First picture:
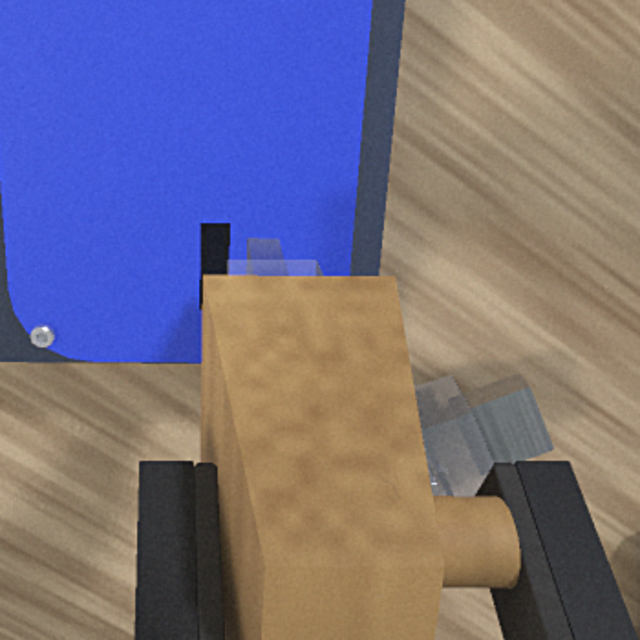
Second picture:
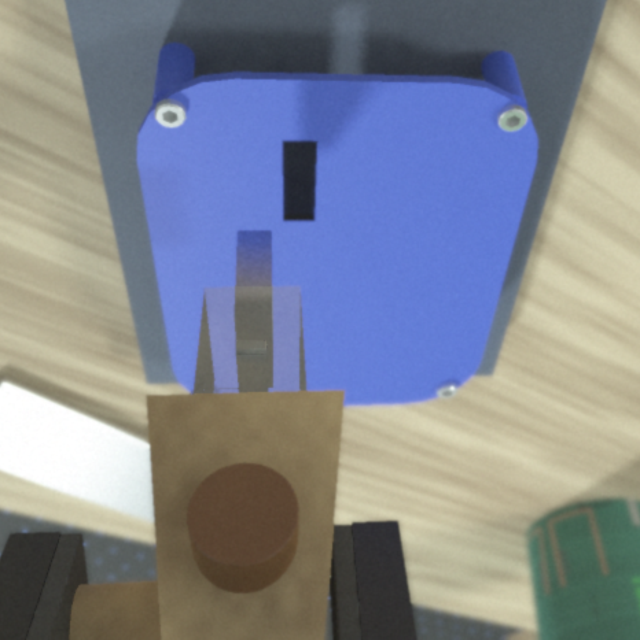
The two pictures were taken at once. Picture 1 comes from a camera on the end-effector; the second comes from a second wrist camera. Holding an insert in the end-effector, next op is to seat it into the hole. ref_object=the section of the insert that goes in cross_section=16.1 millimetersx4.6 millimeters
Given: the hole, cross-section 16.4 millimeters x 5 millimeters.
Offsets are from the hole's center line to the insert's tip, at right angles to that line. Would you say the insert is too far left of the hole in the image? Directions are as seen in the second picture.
Yes
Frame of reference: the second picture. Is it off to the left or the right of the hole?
left
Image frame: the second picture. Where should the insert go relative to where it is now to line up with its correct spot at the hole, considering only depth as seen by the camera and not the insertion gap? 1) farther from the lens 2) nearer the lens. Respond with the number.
2
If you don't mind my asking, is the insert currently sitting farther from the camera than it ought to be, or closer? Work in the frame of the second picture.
farther
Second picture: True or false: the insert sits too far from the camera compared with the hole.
True
